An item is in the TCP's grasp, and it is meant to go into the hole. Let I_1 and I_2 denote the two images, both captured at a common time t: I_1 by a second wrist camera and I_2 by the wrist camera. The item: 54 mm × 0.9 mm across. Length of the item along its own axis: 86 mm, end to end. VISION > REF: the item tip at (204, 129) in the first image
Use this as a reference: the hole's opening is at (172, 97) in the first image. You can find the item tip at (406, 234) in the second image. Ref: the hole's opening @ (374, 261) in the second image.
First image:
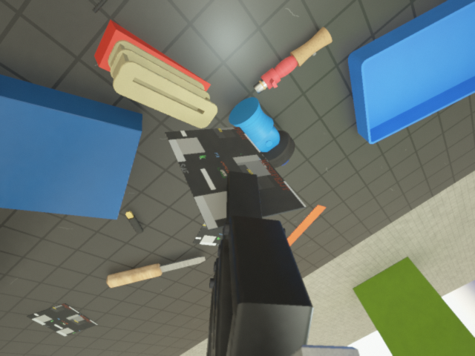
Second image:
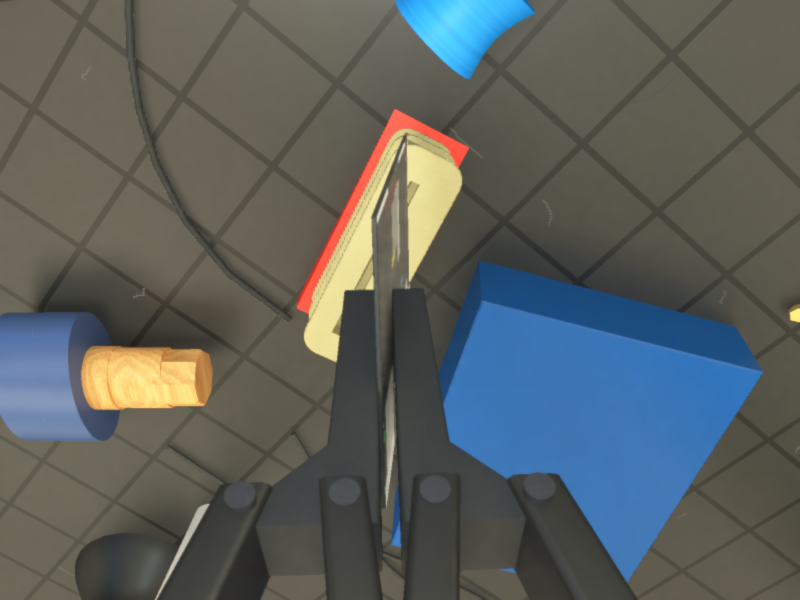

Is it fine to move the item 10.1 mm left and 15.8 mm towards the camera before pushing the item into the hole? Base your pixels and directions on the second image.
No. That move goes the wrong way. Tilt the item's tail end 5° right, pivoting on its tip. Turn it 28° clockwise, as seen from its tail end. Shift the item 10.1 mm left and 15.8 mm away from the camera. Then guide it straight in.
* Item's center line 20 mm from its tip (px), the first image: (214, 145)
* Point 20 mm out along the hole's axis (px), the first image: (179, 112)
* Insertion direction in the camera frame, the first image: [-0.39, -0.69, 0.61]
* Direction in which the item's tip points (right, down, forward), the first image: [-0.41, -0.62, 0.67]
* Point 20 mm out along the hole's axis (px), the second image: (373, 282)
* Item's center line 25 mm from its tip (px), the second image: (401, 262)
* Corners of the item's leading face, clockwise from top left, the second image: (403, 140), (407, 140), (409, 320), (406, 320)
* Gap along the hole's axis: 27.0 mm
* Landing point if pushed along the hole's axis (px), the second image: (403, 210)
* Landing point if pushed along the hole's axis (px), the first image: (193, 109)

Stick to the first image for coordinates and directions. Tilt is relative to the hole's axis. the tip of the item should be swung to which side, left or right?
right

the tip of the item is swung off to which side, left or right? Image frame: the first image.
left
